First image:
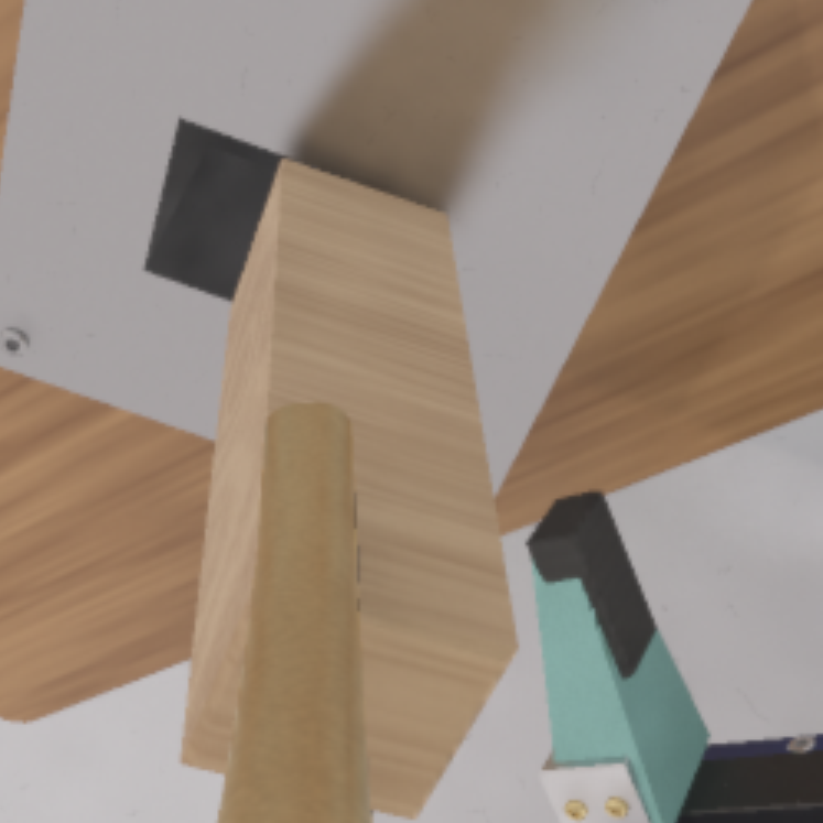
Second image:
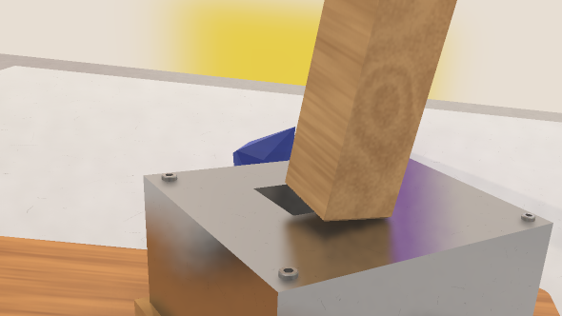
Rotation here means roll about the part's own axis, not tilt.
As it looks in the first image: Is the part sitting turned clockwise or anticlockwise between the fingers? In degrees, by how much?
clockwise, 23 deg
